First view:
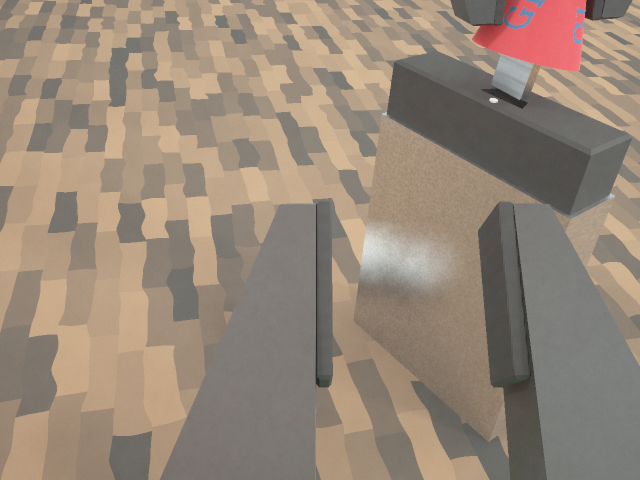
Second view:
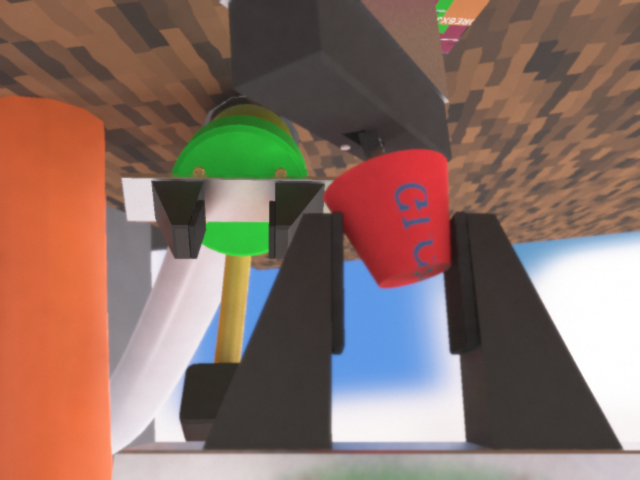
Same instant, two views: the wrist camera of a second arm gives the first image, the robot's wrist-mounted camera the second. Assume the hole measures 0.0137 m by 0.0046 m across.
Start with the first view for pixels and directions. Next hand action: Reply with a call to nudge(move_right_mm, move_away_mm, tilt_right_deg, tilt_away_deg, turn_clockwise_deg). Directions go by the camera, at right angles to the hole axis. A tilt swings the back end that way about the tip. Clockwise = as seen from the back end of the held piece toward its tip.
nudge(-0.8, -1.2, -5, -10, -17)
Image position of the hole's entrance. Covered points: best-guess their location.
(506, 97)
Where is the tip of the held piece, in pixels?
(510, 93)
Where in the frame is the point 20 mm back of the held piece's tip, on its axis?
(539, 12)
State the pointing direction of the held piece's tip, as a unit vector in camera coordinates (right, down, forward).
[-0.21, 0.86, 0.46]
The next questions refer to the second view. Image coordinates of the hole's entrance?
(365, 140)
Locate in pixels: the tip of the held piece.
(371, 142)
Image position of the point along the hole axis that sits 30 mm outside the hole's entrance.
(380, 278)
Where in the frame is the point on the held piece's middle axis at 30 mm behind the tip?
(413, 274)
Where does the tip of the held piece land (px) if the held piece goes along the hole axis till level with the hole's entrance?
(371, 138)
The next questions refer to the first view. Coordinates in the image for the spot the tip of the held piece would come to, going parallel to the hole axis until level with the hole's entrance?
(509, 96)
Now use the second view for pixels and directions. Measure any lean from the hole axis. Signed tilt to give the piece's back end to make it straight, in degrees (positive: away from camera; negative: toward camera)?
+6°
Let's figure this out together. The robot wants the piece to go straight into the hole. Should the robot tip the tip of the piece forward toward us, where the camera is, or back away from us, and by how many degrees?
Forward toward us, 6 degrees.
